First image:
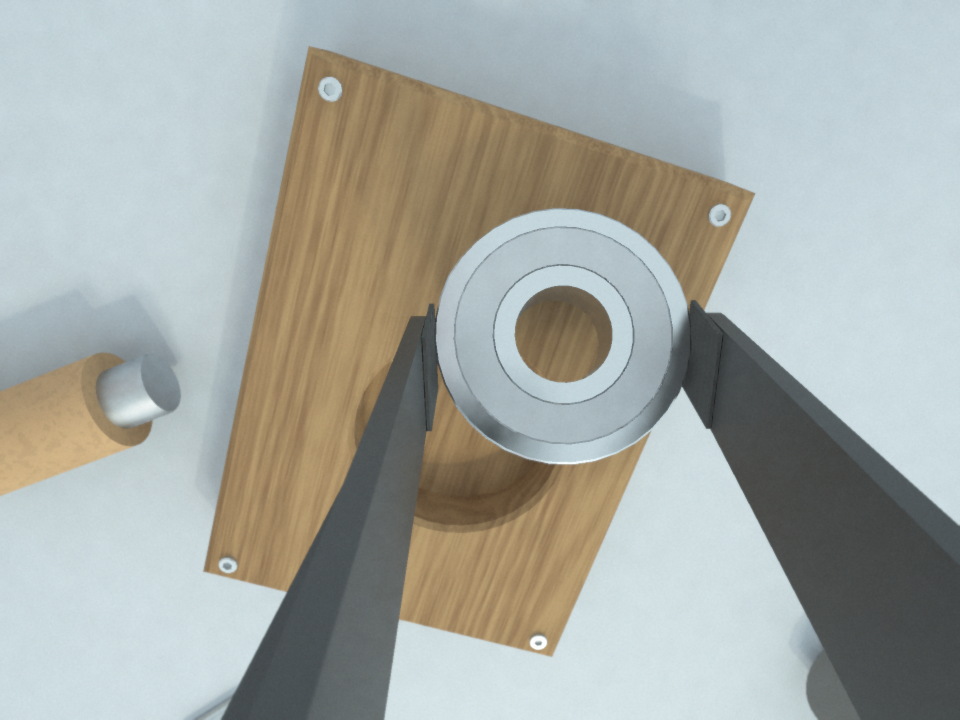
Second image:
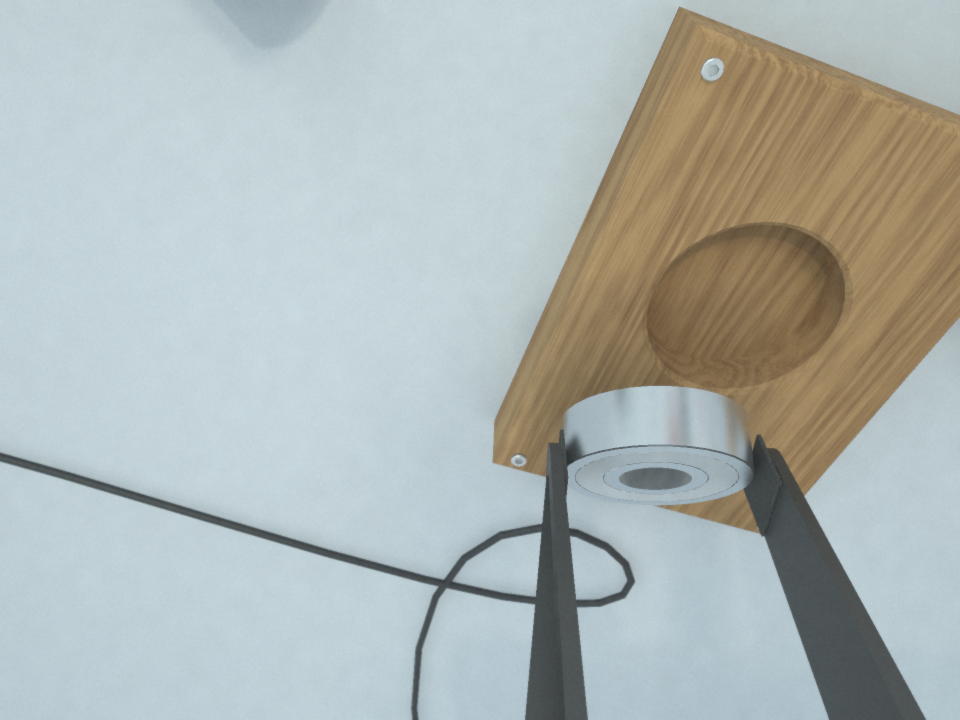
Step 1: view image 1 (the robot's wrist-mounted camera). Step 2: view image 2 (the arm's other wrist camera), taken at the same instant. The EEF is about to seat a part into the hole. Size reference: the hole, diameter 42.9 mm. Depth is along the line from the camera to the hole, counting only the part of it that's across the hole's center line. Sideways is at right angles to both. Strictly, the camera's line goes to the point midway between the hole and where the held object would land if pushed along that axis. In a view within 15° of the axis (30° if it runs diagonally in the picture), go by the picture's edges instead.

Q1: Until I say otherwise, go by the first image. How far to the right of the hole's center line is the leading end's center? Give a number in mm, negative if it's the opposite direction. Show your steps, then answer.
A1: Leading end at (554, 343), hole at (457, 440)
Gap along the axis ≈ 9.6 mm
Pushed straight in, it lands at (549, 327)
Its miss has a component of 98.1 px to the right
Scale that way ≈ 5.02 px/mm
Offset = 98.1 / 5.02 = 19.5 mm
Final answer: 19.5

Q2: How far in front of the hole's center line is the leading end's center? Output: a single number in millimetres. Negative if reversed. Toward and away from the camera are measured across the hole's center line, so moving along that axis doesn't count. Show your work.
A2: The first image: leading end at (554, 343), hole at (457, 440)
The second image: leading end at (652, 424), hole at (745, 315)
Let g be the gap along the axis, d the offset away from the first image's camera, and s the offset to the right in the first image
s ≈ 19.6 mm
In the first image it looks -18.5 mm out along the axis: 0.46 g + 0.88 d - 0.13 s = -18.5
In the second image it looks 14.4 mm out along the axis: 0.59 g - 0.7 d - 0.4 s = 14.4
Solving: g = 10.0 mm, d = -23.4 mm
Final answer: 23.4

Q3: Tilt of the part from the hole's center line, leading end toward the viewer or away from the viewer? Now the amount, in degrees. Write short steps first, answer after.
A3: Leading end at (554, 343)
10 mm back along its center line: (561, 336)
If it were straight, that would be at (559, 363)
The difference has a component of 25.2 px toward the viewer
At about 5.62 px/mm, that's 25.2 / 5.62 = 4.5 mm
Its tail end leans asin(4.5 / 10) = 27° that way, so its leading end points away from the viewer
Final answer: away, 27°

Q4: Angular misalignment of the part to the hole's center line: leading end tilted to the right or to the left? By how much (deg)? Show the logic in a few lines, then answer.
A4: Leading end at (554, 343)
10 mm back along its center line: (561, 336)
If it were straight, that would be at (559, 363)
The difference has a component of 2.8 px to the right
At about 6.0 px/mm, that's 2.8 / 6.0 = 0.5 mm
Its tail end leans asin(0.5 / 10) = 3° that way, so its leading end points to the left
Final answer: left, 3°

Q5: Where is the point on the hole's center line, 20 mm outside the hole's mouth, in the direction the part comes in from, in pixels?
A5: (453, 491)

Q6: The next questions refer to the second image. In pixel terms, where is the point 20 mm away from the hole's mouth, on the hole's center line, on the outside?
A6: (770, 369)

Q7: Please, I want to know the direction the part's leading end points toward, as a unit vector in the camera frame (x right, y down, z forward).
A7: [0.06, -0.89, 0.45]

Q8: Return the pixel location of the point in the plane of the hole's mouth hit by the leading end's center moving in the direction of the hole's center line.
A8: (646, 398)

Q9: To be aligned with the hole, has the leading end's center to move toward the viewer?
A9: yes
